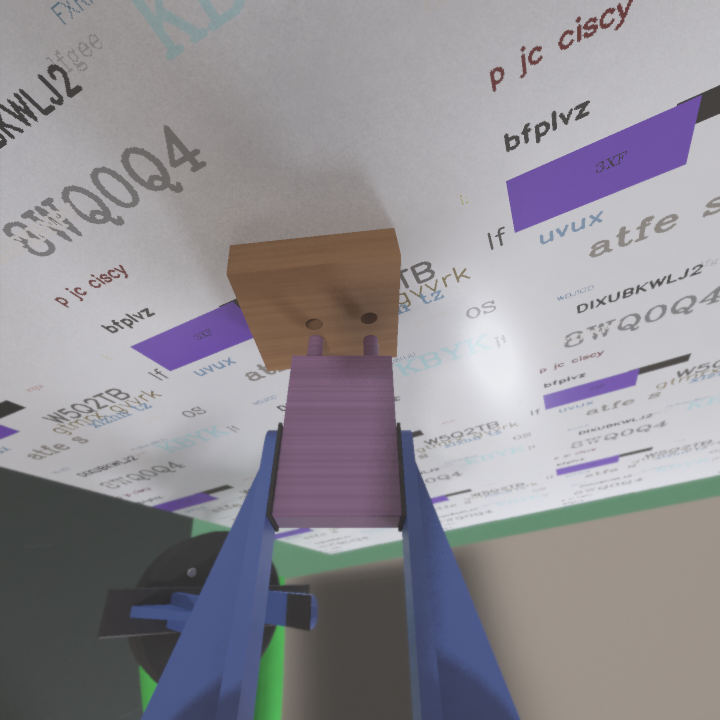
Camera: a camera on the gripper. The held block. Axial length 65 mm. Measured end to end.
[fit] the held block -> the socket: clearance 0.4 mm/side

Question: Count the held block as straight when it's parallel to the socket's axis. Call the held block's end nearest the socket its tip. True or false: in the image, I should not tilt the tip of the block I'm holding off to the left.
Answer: False
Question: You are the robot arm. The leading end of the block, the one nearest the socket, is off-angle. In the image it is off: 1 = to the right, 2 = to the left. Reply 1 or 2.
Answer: 1
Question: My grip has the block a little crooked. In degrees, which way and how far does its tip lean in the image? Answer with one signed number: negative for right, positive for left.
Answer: -6°
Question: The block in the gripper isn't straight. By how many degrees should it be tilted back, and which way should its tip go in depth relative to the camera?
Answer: 3°, tip toward the camera
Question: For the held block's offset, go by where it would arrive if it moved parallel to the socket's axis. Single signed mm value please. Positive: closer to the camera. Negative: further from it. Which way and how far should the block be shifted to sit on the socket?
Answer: 5.0
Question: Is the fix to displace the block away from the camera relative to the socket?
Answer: No
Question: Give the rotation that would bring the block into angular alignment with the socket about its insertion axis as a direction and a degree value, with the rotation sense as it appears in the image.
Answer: anticlockwise 3 deg
